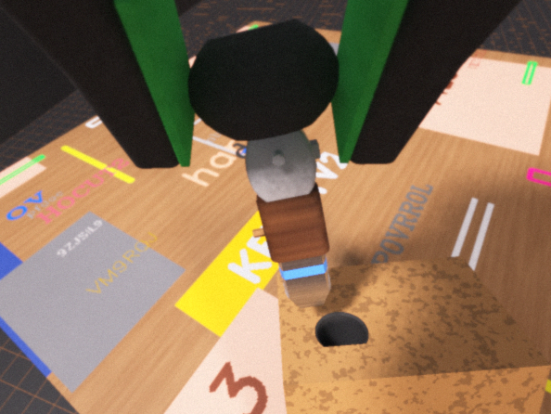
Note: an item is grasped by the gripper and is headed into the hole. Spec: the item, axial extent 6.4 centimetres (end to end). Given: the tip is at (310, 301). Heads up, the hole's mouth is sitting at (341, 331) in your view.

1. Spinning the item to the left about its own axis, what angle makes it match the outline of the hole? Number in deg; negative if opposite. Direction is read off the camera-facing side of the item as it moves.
0.0
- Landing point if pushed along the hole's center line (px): (312, 328)
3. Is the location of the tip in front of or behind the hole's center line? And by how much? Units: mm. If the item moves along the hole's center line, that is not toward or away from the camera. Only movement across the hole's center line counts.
Behind, 1.0 mm
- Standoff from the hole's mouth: 8.8 mm
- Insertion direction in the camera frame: [0.11, 0.92, 0.37]
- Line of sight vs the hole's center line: 43.2 deg
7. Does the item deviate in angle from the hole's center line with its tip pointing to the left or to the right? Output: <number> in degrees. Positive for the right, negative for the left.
+6.1
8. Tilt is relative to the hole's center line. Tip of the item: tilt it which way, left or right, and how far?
6.1° to the left
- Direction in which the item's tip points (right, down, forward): [0.22, 0.91, 0.36]
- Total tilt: 6.1 deg
